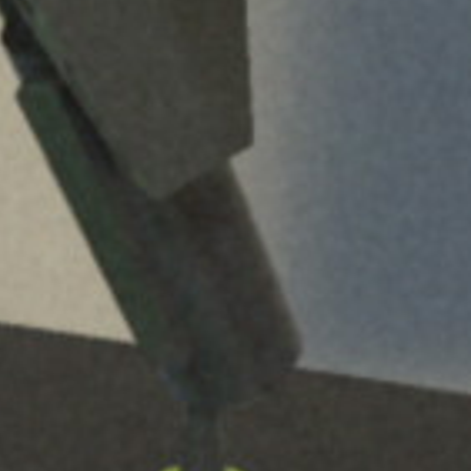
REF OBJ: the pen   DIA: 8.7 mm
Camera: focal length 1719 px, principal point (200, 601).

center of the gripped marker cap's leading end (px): (235, 363)
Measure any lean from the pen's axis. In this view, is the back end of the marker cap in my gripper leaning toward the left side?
Yes
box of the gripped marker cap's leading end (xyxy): [168, 315, 303, 412]
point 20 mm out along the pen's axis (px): (203, 162)
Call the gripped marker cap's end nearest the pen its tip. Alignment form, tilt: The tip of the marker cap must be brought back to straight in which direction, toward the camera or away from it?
The tip must be brought back 20.2° toward the camera.
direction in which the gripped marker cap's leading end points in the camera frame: [0.34, 0.65, 0.68]
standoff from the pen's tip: 3 mm
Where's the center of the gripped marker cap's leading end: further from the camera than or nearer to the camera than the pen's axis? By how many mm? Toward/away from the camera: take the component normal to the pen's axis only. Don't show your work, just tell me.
further, 1 mm
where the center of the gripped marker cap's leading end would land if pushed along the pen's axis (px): (235, 395)
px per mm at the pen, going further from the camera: 4.0
